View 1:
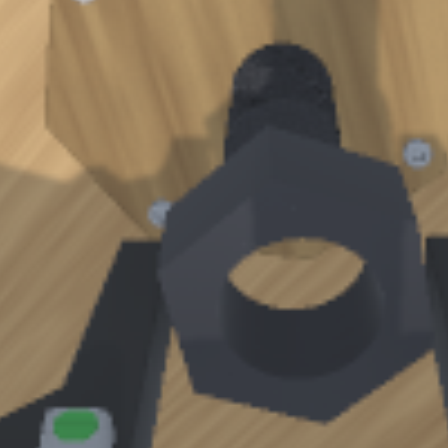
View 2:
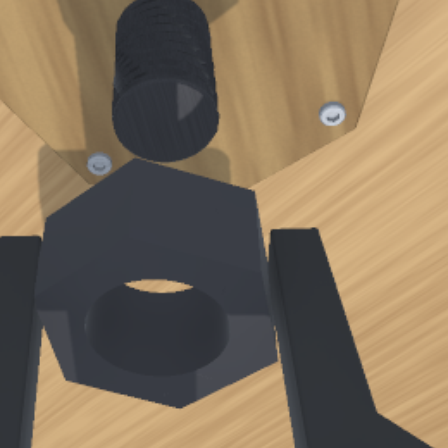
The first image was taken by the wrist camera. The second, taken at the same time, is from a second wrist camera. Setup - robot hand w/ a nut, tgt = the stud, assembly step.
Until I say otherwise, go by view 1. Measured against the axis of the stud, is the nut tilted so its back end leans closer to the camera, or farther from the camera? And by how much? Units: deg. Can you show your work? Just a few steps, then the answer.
Leading end at (294, 245)
10 mm back along its center line: (298, 282)
If it were straight, that would be at (295, 283)
The difference has a component of 0.2 px closer to the camera
At about 6.57 px/mm, that's 0.2 / 6.57 = 0.0 mm
Its back end leans asin(0.0 / 10) = 0° that way
Final answer: 0°
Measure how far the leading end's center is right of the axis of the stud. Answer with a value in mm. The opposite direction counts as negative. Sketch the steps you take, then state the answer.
Leading end at (294, 245), stud at (282, 155)
Gap along the axis ≈ 32.0 mm
Pushed straight on, it lands at (291, 152)
Its miss has a component of 8.4 px right
Scale that way ≈ 6.01 px/mm
Offset = 8.4 / 6.01 = 1.4 mm
Final answer: +1.4
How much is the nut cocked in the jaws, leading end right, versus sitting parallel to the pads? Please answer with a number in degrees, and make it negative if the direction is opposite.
-3
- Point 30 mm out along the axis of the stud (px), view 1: (283, 242)
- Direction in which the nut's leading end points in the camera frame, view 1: [-0.07, -0.54, 0.84]
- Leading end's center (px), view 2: (159, 247)
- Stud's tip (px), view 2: (165, 123)
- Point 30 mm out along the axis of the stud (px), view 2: (168, 236)
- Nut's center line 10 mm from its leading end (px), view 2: (158, 294)
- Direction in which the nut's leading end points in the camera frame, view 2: [0.08, -0.63, 0.77]
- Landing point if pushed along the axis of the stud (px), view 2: (157, 125)
